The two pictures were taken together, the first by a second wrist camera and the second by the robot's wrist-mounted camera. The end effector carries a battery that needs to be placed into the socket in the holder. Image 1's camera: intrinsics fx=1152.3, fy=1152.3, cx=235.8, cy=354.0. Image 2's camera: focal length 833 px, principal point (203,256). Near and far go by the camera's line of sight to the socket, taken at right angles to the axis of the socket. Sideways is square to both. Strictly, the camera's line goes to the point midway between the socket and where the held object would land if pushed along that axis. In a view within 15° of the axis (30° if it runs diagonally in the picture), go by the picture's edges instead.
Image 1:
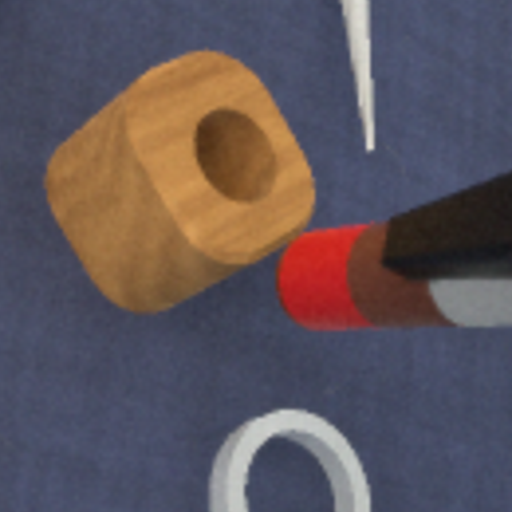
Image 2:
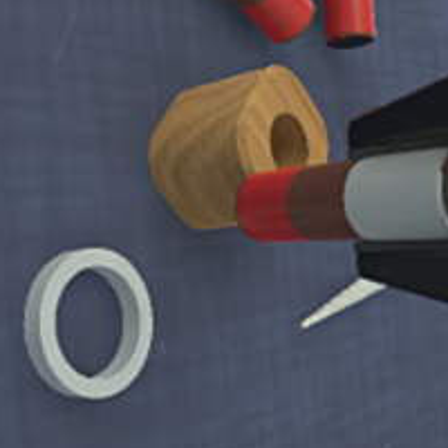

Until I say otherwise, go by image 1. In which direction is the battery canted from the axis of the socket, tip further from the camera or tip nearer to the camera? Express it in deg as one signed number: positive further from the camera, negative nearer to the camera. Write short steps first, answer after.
Tip at (313,281)
10 mm back along its center line: (358,277)
If it were straight, that would be at (358,259)
The difference has a component of 6.5 px nearer to the camera
At about 5.12 px/mm, that's 6.5 / 5.12 = 1.3 mm
Its tail end leans asin(1.3 / 10) = 7° that way, so its tip points further from the camera
=> 7
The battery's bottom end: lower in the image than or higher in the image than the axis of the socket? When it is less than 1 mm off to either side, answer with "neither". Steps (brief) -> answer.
Tip at (313,281), socket at (236,155)
Gap along the axis ≈ 3.1 mm
Pushed straight in, it lands at (299,287)
Its miss has a component of 145.9 px toward the bottom of the picture
Scale that way ≈ 6.84 px/mm
Offset = 145.9 / 6.84 = 21.3 mm
=> lower
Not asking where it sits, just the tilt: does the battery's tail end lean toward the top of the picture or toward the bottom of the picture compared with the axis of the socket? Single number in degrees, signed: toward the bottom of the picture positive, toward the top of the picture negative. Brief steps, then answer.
Tip at (313,281)
10 mm back along its center line: (358,277)
If it were straight, that would be at (358,259)
The difference has a component of 15.6 px toward the bottom of the picture
At about 7.23 px/mm, that's 15.6 / 7.23 = 2.2 mm
Its tail end leans asin(2.2 / 10) = 13° that way, so its tip points toward the top of the picture
=> 13
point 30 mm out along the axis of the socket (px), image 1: (372,64)
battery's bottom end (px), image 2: (261,207)
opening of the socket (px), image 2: (289,146)
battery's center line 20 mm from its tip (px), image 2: (331,202)
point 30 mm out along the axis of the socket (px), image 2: (415,121)
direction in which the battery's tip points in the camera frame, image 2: [-0.58, 0.00, 0.82]
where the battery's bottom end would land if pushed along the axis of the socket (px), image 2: (249,209)
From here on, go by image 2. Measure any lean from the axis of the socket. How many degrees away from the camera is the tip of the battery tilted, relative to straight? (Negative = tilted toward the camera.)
14°
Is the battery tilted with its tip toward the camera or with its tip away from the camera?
It's tilted 14° with its tip away from the camera.
